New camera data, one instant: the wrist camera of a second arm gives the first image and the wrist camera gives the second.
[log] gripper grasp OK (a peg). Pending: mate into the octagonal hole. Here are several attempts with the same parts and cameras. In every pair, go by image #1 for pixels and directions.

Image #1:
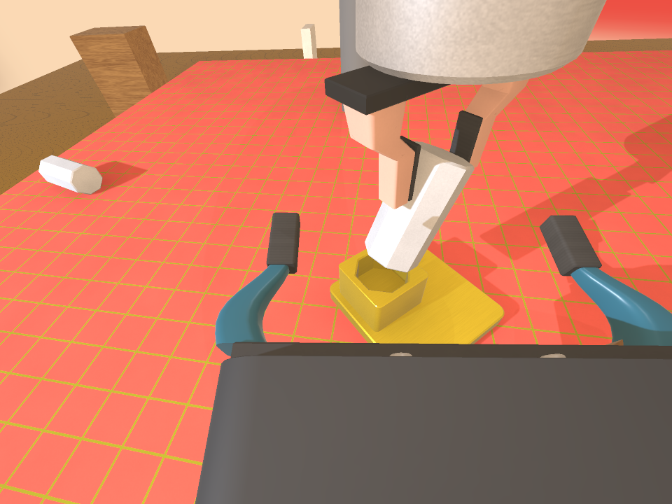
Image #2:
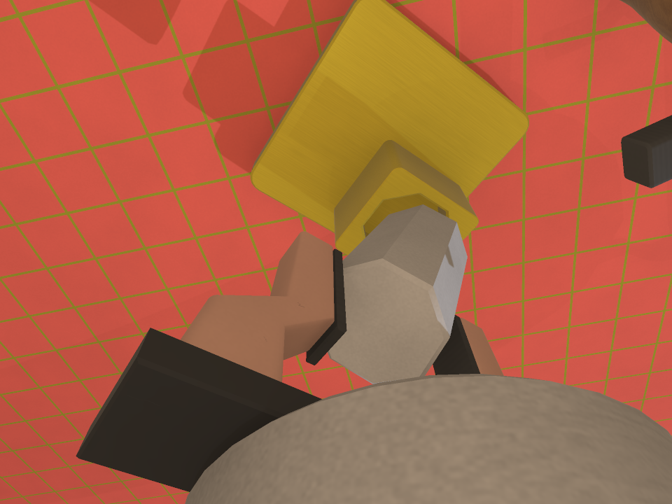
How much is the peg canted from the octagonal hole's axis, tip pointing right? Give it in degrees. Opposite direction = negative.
-18

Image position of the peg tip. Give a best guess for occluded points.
[389, 255]

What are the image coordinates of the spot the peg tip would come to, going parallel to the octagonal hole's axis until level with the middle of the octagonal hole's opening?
[387, 273]

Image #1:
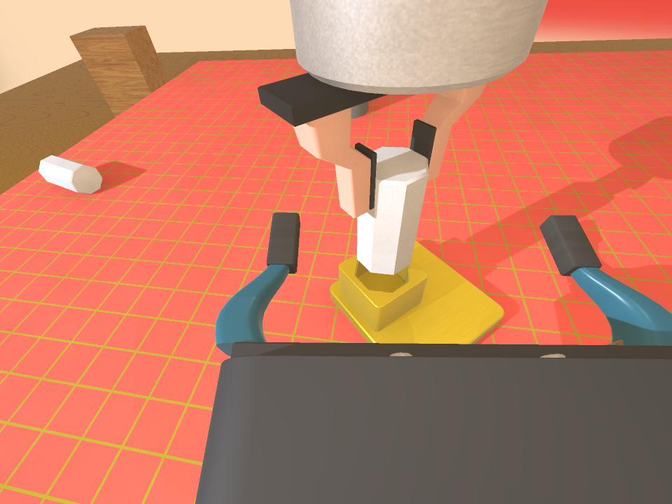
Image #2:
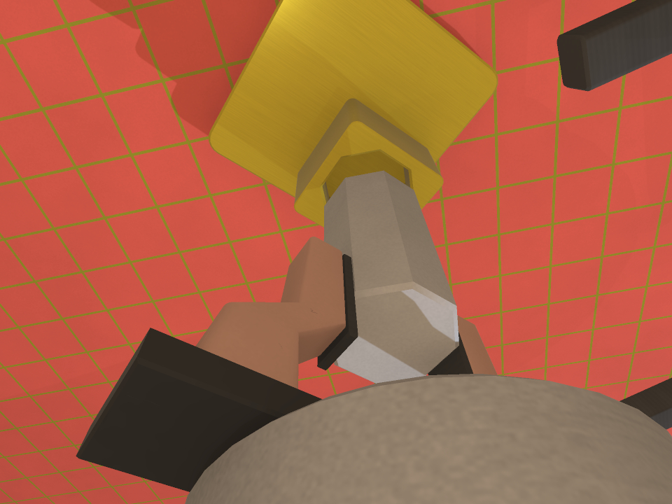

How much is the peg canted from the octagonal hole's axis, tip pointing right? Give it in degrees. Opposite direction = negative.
0

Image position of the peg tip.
[383, 255]

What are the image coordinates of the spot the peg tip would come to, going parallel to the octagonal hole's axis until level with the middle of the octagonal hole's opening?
[382, 269]

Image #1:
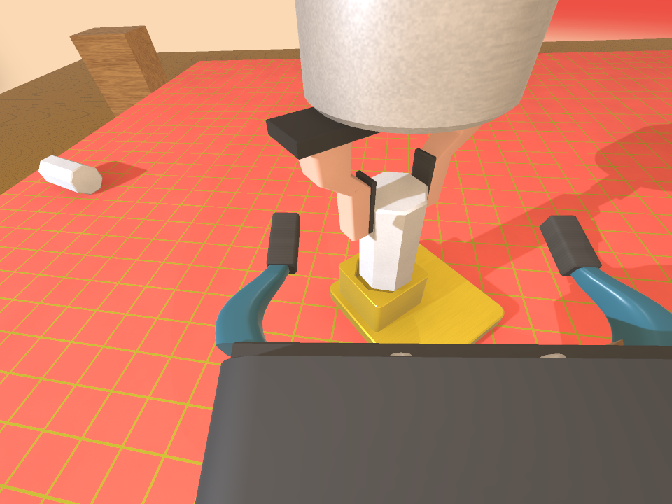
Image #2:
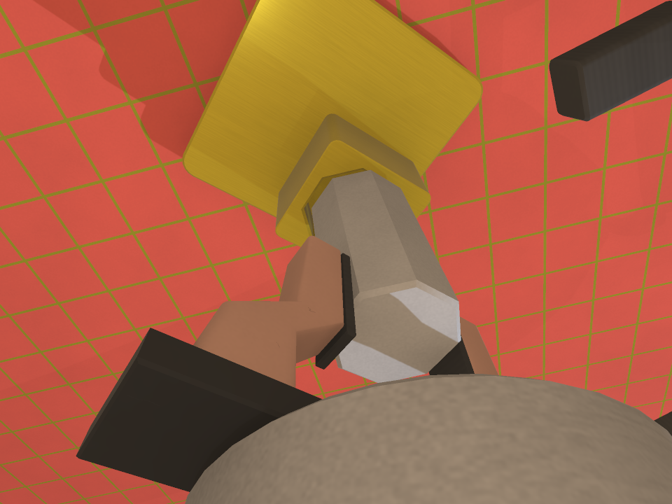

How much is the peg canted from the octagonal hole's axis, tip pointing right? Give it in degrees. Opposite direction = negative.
1

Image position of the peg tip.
[385, 270]

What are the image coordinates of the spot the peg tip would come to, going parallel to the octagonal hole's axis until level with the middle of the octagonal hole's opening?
[385, 273]
